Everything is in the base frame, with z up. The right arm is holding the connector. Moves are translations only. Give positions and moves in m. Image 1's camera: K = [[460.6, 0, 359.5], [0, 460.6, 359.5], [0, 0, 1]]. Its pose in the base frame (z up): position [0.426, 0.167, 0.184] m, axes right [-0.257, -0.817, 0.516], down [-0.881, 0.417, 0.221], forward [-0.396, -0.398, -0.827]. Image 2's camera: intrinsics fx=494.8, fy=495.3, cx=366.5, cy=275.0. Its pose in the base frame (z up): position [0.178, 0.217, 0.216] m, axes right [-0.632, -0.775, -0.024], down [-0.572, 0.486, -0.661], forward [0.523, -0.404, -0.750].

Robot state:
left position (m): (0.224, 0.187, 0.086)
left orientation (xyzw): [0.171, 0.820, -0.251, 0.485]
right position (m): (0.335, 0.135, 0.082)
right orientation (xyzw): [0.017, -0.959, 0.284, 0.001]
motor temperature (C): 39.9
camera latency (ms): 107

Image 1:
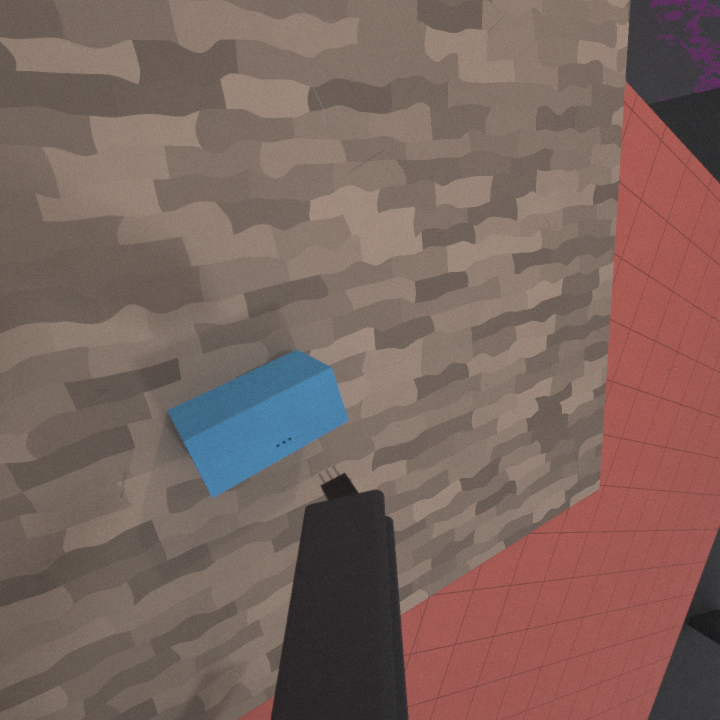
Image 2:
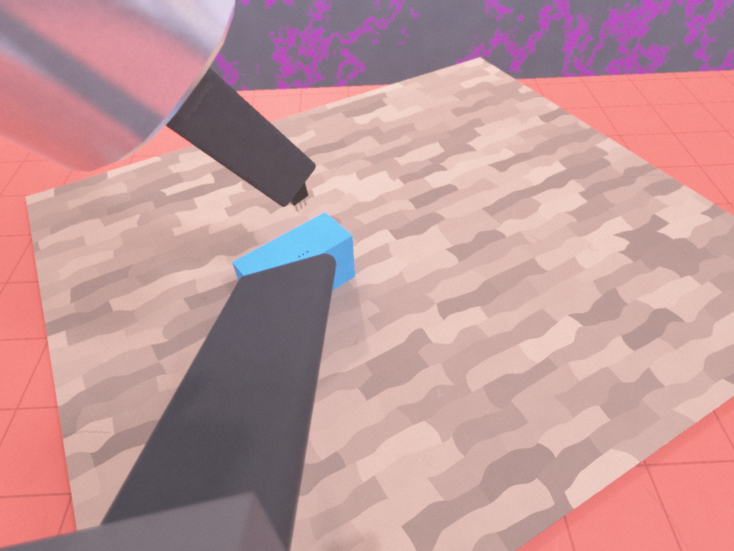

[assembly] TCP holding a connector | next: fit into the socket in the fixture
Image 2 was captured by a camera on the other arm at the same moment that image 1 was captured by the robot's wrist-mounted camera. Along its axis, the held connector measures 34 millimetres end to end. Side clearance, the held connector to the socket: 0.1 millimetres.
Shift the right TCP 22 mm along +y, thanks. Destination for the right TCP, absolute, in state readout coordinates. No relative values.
(0.335, 0.157, 0.082)
